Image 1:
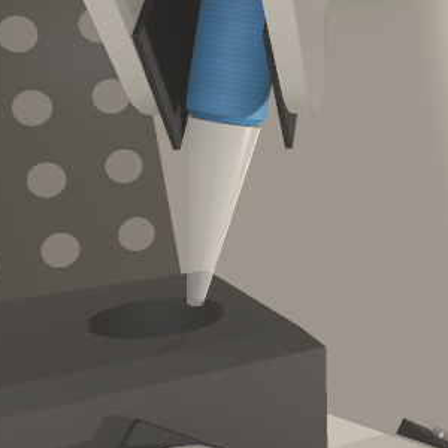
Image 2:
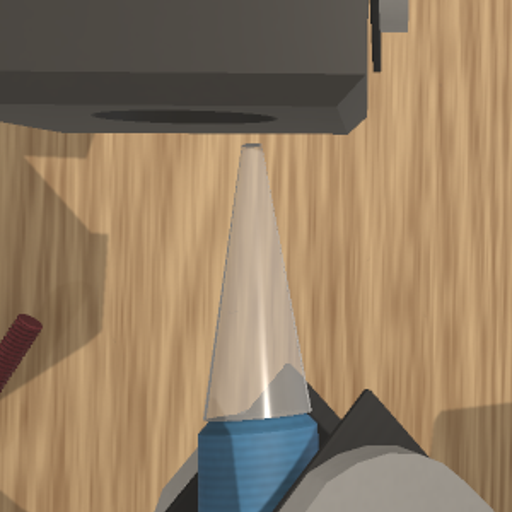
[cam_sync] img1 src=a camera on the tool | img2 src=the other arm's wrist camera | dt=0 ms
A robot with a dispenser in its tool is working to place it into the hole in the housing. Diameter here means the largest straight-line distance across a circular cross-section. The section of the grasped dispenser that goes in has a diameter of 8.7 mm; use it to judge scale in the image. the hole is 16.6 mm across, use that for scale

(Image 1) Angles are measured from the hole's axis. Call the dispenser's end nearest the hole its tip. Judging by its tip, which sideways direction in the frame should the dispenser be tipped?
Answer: Right
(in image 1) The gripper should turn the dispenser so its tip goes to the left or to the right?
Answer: So the tip goes to the right.
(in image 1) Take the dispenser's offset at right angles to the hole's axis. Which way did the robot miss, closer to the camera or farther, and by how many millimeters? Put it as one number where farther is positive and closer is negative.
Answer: -5.3 mm
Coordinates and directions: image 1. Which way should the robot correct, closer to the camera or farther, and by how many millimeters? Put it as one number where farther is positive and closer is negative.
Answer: +5.3 mm
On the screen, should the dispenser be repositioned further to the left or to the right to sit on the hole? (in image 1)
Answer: It should be repositioned further to the left.
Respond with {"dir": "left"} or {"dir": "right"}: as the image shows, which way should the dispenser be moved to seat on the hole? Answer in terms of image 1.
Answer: {"dir": "left"}
